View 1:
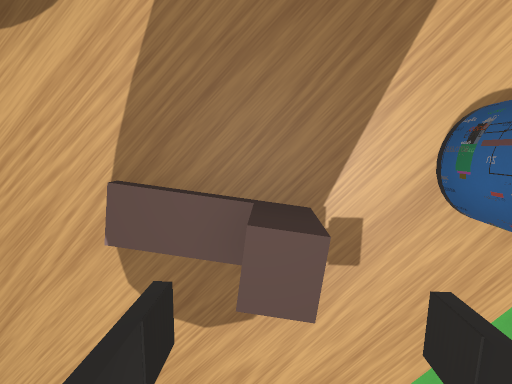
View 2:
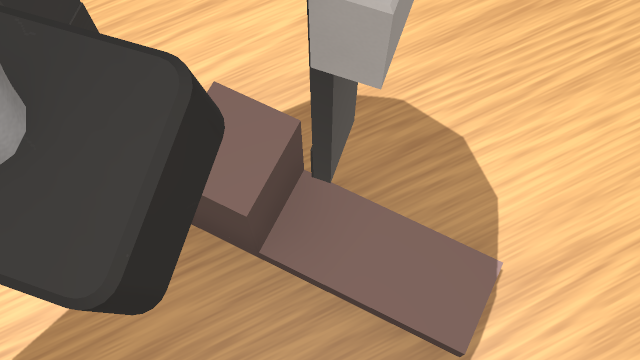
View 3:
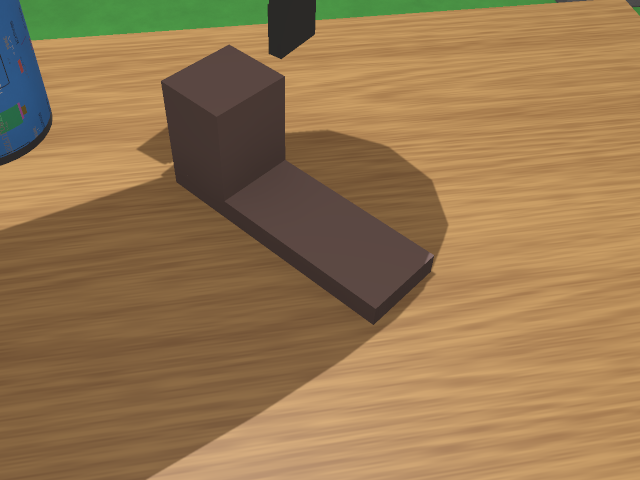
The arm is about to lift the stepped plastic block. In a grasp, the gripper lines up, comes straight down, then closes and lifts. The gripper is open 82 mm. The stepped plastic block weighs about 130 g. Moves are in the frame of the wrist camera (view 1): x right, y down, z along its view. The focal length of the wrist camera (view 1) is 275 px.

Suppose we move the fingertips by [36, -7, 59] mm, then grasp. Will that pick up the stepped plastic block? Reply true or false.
false

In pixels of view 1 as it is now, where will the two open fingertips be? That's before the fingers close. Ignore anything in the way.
[270, 251] and [424, 256]

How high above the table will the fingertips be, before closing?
36 mm
